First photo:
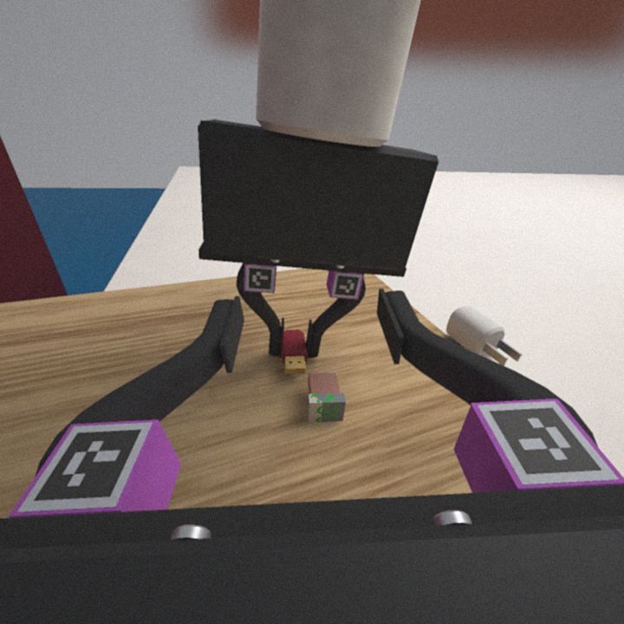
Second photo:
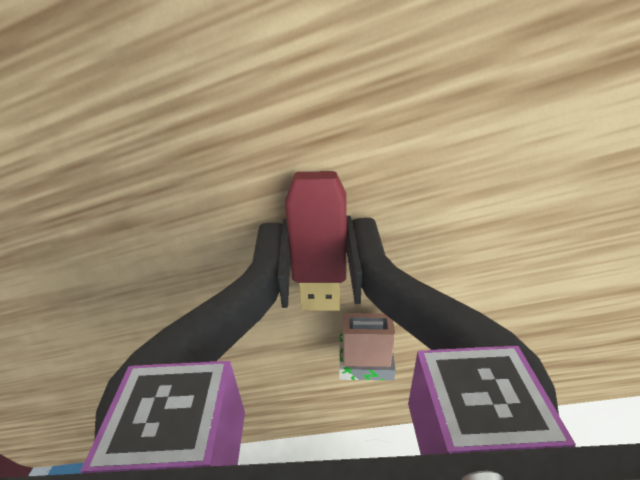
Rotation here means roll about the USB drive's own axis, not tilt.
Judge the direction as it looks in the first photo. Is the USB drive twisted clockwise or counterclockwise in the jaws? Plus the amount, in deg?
5° counterclockwise
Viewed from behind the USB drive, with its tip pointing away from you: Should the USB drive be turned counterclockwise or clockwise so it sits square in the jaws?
Counterclockwise
